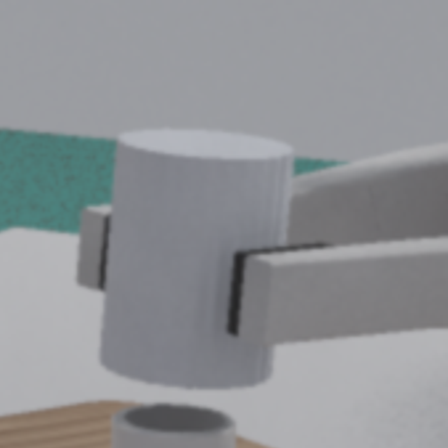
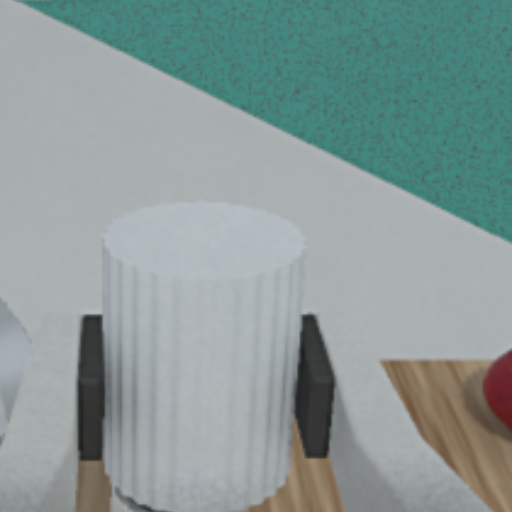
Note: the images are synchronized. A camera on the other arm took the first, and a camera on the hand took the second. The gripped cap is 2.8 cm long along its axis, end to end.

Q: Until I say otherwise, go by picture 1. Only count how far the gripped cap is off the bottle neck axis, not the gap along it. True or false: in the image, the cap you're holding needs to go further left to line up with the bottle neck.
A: True
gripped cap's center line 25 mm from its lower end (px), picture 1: (202, 171)
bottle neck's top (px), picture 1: (174, 418)
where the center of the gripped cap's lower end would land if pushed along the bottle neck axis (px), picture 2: (194, 502)
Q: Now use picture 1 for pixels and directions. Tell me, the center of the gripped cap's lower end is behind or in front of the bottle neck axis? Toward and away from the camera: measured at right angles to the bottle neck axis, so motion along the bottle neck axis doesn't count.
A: behind
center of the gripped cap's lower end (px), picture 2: (196, 461)
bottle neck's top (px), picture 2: (176, 487)
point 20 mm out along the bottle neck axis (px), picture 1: (181, 262)
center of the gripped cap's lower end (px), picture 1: (185, 367)
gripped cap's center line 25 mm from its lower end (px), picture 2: (203, 267)
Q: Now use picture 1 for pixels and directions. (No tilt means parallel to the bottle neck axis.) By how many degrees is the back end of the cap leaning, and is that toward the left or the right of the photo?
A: 2.3°, toward the right.
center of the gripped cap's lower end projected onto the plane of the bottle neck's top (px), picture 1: (182, 411)
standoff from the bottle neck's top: 6 mm
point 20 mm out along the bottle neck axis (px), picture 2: (184, 341)
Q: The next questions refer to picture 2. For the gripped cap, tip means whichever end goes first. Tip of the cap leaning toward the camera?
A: No
